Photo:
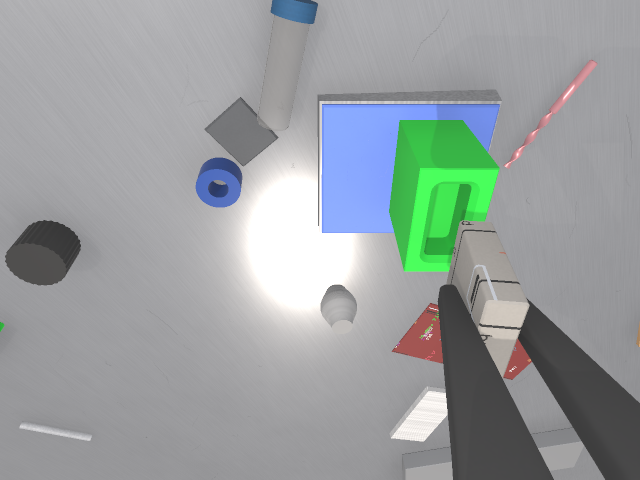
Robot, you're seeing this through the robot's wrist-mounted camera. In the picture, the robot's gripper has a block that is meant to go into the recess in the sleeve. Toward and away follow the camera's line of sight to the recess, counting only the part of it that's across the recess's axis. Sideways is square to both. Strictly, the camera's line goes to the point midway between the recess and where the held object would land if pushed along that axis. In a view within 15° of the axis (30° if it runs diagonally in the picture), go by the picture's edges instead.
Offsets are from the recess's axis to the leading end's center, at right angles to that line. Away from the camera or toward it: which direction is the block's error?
Away from the camera.

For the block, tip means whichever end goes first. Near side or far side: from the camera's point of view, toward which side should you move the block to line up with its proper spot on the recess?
Near side

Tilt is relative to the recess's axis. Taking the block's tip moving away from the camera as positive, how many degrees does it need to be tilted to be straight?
-6°

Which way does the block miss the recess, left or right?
right

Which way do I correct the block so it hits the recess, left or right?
left

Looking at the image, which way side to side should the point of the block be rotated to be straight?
Left

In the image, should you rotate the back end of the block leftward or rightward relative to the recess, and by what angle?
Rightward, 4°

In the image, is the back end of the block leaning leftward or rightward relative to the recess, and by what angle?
Leftward, 4°
